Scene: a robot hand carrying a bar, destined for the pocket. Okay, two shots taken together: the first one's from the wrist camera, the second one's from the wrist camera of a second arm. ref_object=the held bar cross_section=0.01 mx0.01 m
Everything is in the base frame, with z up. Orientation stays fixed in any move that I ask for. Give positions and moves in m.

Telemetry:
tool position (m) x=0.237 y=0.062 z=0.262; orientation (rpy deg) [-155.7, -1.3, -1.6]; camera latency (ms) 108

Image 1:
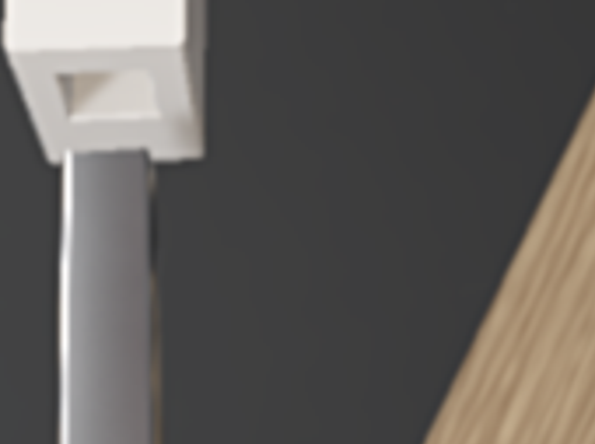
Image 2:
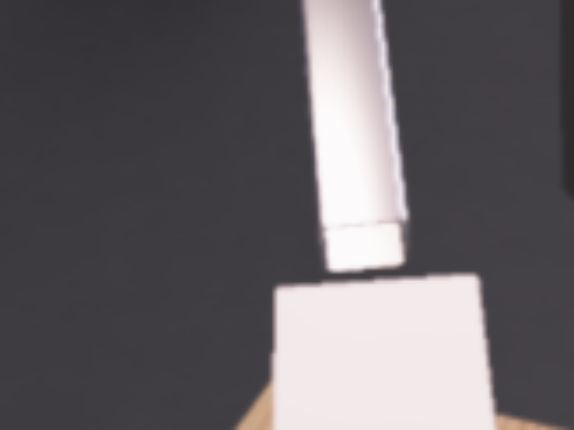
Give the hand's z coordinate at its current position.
0.262

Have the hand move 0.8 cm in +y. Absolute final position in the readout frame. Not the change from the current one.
x=0.237 y=0.070 z=0.262

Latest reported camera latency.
108 ms
